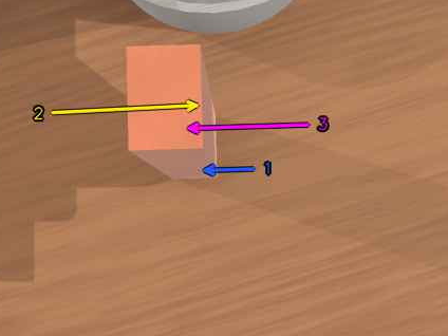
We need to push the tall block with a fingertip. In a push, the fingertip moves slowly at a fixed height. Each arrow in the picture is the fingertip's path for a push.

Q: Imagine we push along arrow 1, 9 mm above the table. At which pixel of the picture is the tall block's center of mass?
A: [183, 128]

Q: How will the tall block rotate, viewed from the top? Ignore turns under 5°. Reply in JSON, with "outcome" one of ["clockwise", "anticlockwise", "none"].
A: {"outcome": "clockwise"}
